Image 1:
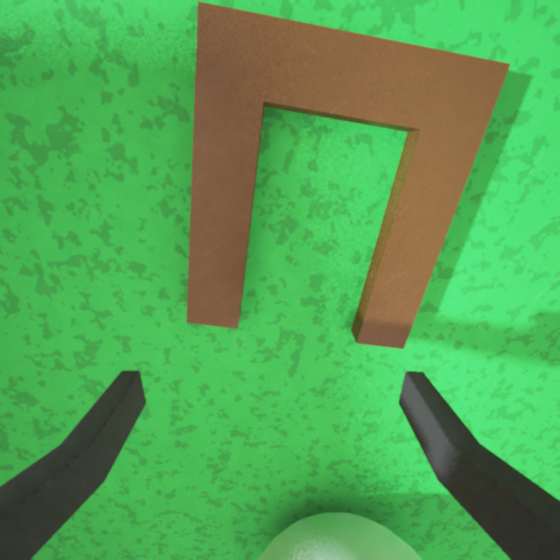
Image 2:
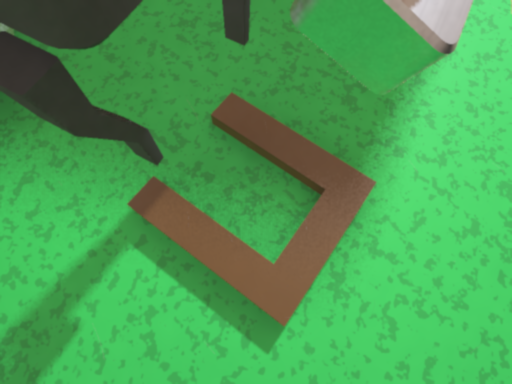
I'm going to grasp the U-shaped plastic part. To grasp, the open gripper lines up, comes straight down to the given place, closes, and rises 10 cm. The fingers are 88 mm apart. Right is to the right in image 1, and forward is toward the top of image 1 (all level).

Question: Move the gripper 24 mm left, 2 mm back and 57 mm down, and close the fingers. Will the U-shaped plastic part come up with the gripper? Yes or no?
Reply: Yes

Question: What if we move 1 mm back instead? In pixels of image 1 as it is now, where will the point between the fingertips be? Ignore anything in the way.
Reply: (273, 390)

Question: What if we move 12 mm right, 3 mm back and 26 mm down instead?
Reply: (302, 349)

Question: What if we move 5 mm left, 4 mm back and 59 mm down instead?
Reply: (265, 314)
